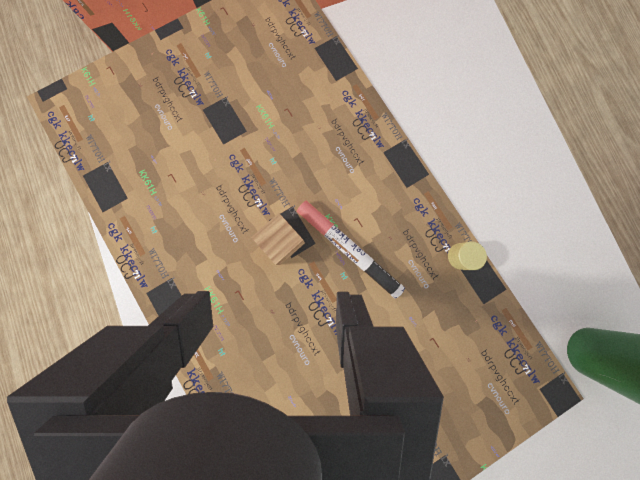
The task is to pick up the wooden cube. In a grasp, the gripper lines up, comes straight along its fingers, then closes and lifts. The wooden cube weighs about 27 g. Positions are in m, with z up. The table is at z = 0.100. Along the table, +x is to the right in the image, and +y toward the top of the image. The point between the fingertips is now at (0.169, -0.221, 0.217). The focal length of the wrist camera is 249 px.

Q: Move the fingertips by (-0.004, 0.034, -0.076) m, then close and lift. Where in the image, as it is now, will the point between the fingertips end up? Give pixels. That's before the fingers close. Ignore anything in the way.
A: (283, 258)

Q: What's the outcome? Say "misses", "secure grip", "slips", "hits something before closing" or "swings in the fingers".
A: misses

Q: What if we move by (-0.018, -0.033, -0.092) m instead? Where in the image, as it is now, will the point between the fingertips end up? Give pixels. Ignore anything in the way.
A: (271, 327)

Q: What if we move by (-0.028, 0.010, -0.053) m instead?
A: (251, 285)

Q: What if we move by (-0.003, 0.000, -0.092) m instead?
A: (286, 293)

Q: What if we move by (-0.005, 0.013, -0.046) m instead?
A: (277, 283)
